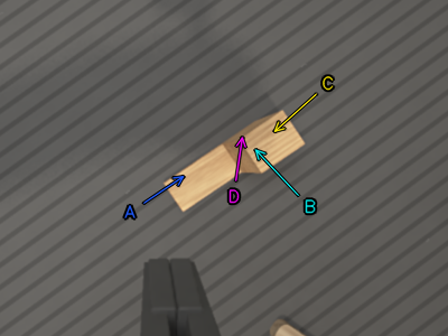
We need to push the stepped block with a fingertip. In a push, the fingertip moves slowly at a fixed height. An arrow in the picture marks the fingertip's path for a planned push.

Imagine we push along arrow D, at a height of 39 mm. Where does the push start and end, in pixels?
From (235, 180) to (242, 137)

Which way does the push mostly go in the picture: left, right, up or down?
up

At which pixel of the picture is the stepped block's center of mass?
(246, 151)

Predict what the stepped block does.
It slides, and turns clockwise by about 10° (seen from above).
